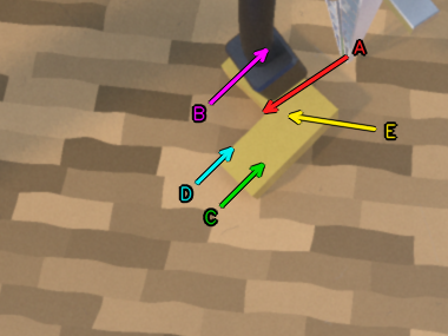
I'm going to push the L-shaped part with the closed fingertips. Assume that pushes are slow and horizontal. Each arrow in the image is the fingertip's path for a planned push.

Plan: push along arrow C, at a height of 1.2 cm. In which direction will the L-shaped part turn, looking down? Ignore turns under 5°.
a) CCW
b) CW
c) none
a
